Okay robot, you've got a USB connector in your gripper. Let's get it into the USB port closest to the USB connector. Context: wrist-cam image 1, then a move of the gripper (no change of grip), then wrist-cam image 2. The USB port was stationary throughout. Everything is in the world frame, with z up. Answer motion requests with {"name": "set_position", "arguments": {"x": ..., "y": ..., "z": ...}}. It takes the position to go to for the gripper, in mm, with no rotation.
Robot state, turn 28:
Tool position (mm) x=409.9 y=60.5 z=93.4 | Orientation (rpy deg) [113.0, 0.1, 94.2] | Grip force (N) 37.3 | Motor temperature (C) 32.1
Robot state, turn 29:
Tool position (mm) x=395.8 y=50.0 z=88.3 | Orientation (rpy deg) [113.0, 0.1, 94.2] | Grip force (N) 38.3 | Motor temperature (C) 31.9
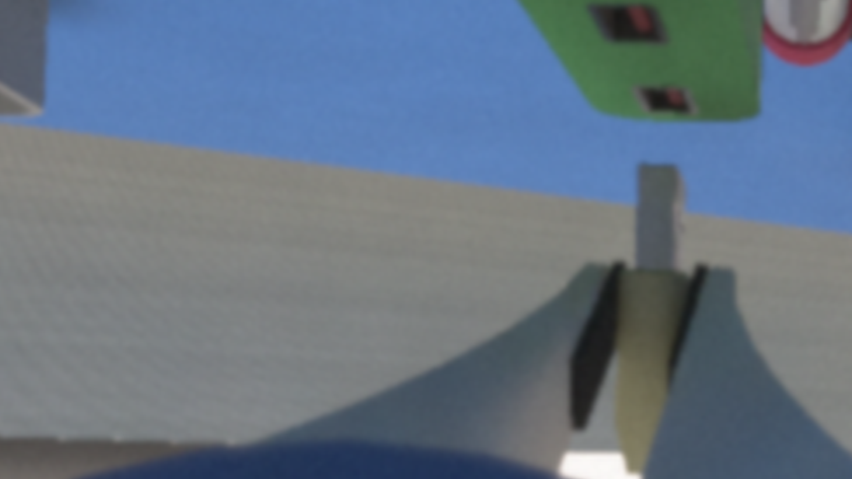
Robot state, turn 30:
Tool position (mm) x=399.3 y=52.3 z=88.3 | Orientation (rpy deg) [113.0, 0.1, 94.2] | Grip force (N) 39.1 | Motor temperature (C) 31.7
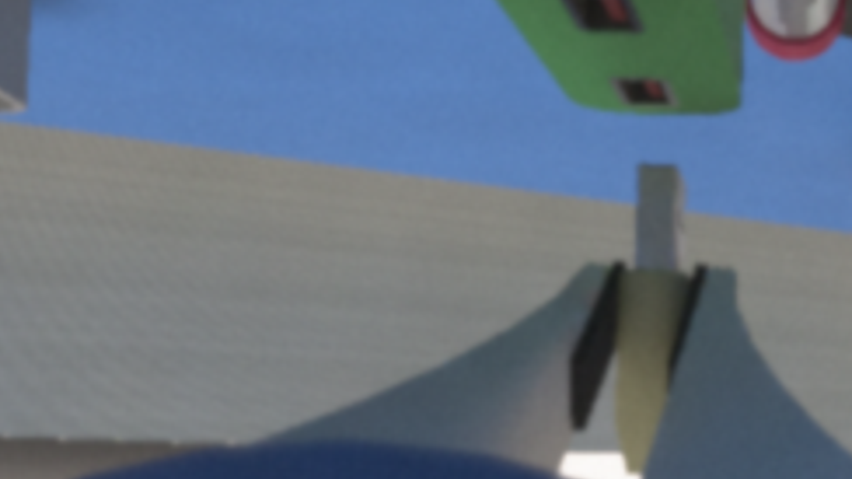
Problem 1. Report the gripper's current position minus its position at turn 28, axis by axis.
x=-10.6 y=-8.2 z=-5.1
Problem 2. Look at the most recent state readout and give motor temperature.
31.7 C
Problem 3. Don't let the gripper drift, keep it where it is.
{"name": "set_position", "arguments": {"x": 399.3, "y": 52.3, "z": 88.3}}
